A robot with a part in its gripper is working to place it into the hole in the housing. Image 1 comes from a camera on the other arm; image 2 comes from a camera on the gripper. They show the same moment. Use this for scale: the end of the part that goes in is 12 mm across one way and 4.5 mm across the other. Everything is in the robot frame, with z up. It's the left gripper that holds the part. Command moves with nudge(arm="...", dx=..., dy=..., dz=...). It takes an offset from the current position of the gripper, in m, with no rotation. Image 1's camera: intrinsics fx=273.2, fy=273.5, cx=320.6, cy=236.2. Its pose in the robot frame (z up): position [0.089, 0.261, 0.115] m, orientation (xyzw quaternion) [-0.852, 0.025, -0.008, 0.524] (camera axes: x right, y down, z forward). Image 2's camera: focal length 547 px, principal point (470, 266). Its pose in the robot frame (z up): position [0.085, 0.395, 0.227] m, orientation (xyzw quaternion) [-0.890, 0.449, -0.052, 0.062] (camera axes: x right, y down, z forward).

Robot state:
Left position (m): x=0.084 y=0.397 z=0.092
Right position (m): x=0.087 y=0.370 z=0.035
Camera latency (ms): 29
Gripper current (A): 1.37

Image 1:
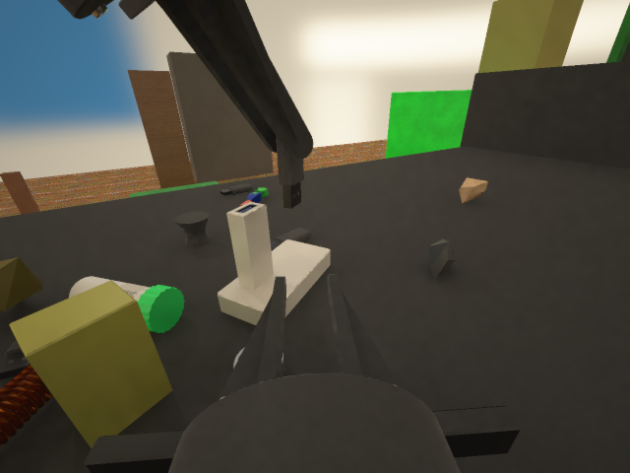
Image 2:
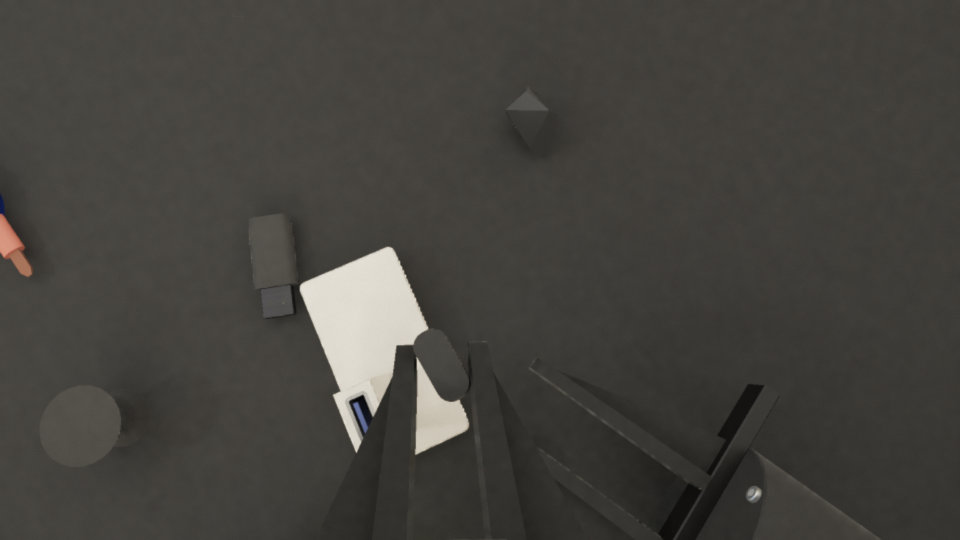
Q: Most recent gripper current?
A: 1.37 A

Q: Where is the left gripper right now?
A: x=0.084 y=0.397 z=0.092

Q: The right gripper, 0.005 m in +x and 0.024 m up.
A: nudge(arm="right", dx=0.005, dy=0.000, dz=0.024)
